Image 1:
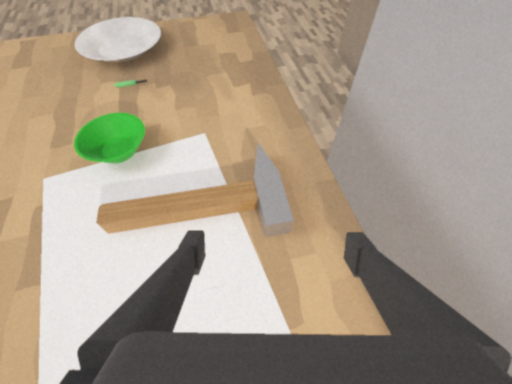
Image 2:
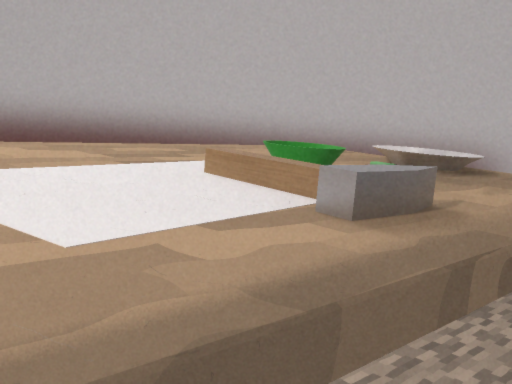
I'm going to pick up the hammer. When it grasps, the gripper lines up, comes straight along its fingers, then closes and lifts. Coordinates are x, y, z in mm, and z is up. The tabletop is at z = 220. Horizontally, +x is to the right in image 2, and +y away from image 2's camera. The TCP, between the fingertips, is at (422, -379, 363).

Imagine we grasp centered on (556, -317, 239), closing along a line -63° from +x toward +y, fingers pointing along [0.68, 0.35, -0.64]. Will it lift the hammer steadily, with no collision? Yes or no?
Yes
